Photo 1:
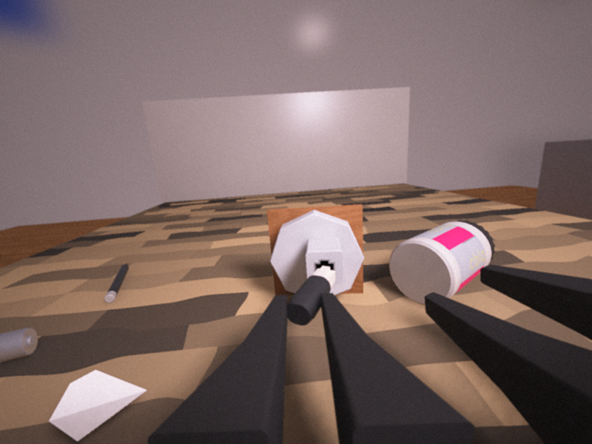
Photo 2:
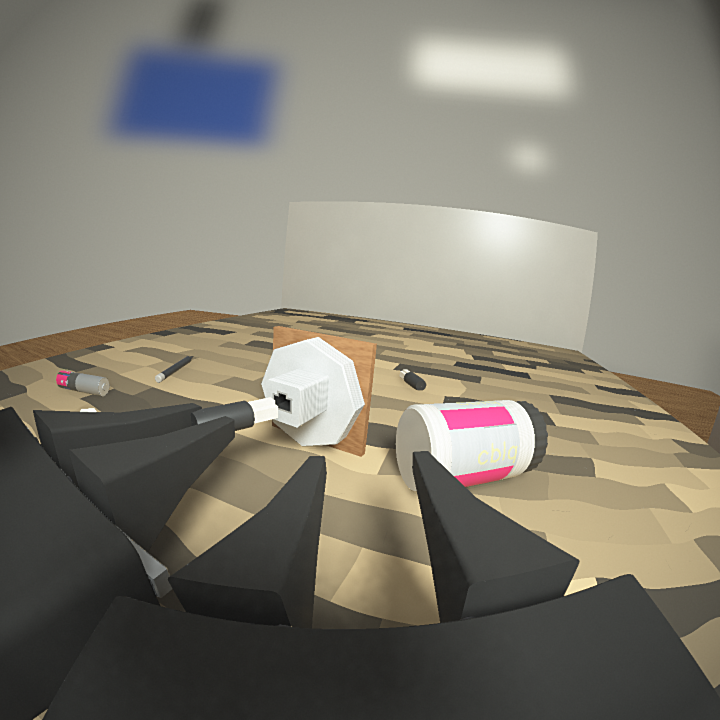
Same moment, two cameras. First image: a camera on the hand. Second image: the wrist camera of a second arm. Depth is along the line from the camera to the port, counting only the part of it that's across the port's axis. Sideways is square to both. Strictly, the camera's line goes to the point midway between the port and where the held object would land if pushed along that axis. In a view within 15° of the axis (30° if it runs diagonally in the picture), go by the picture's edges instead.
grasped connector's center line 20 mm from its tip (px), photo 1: [315, 289]
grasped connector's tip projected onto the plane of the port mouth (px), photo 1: [326, 267]
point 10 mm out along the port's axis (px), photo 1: [325, 275]
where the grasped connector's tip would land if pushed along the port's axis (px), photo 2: [283, 403]
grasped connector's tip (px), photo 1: [326, 274]
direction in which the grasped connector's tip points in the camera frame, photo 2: [0.71, -0.12, 0.69]
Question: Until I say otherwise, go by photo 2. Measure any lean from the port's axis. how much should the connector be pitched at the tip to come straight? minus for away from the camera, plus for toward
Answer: -17°
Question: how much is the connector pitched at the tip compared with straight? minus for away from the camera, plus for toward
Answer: +17°
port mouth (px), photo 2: [282, 403]
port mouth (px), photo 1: [324, 268]
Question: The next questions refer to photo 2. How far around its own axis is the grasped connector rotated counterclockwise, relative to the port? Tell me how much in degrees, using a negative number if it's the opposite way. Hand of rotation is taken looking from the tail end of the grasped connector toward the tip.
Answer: -1
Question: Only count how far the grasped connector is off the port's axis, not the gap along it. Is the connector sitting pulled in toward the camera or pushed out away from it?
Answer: Pulled in toward the camera, 1.1 mm.
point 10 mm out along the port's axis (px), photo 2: [270, 408]
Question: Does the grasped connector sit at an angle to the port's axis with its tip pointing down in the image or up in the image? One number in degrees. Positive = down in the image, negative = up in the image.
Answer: +11
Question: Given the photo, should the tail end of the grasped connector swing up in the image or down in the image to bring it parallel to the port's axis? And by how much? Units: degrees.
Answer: 11 degrees down
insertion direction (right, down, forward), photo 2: [0.43, -0.18, 0.88]
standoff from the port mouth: 9.5 mm
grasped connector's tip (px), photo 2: [272, 408]
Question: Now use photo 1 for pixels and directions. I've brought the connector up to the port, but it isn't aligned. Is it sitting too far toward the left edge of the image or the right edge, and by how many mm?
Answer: The right edge, 1.1 mm
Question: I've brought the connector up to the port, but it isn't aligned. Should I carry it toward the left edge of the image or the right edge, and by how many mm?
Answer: The left edge, 1.1 mm
